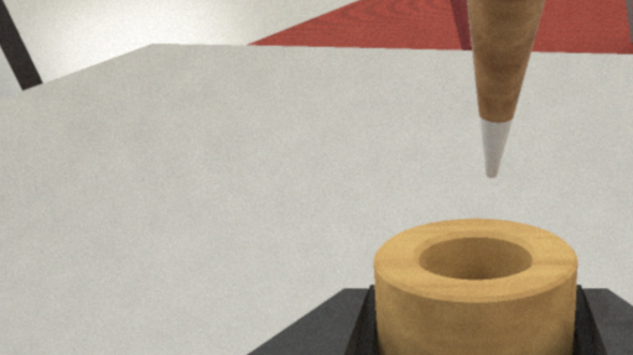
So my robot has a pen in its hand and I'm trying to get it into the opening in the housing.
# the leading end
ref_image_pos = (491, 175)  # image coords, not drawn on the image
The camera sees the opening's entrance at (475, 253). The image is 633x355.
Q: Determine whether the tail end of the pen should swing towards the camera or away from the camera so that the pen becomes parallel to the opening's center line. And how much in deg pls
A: Away, 10.4°

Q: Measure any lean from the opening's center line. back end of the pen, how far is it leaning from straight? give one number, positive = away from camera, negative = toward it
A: -10.4°

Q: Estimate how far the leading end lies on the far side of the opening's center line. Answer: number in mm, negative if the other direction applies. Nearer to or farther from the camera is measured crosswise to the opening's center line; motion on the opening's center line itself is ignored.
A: -6

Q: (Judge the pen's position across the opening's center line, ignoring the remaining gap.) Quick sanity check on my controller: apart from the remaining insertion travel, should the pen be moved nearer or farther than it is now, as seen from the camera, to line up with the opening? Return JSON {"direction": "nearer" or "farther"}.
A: {"direction": "farther"}

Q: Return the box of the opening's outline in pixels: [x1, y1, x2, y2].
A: [418, 232, 532, 277]

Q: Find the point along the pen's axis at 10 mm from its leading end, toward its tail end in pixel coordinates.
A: (499, 72)

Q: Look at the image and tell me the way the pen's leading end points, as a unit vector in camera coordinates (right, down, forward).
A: [-0.06, 0.79, 0.60]

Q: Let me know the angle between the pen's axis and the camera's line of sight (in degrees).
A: 61.6°

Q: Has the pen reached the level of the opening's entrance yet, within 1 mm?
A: No

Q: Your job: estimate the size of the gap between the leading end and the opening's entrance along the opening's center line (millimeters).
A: 10 mm

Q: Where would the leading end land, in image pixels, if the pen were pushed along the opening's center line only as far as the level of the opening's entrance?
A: (490, 276)

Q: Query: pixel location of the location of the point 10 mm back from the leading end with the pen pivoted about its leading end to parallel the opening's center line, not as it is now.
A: (492, 66)
